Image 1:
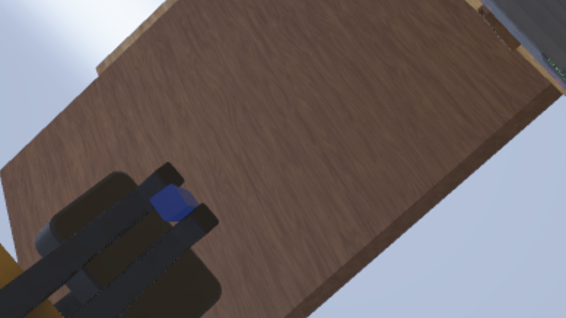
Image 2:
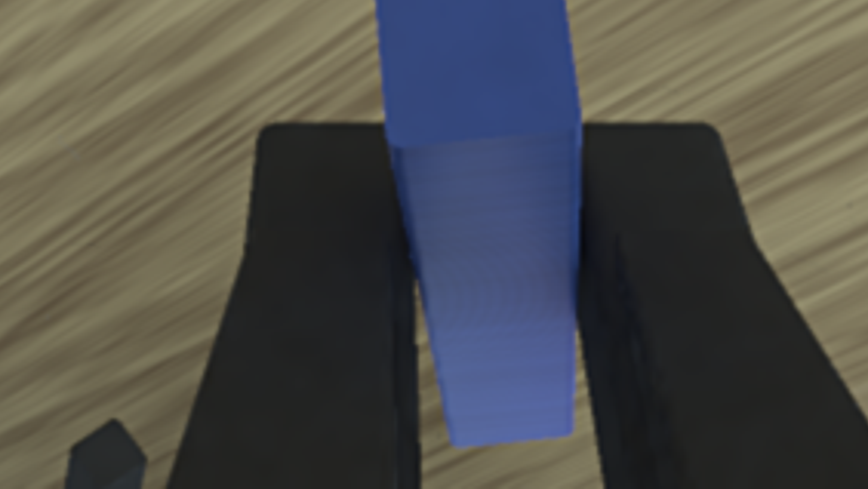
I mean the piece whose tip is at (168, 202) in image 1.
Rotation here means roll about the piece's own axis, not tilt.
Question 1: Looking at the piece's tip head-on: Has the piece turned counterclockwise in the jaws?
No
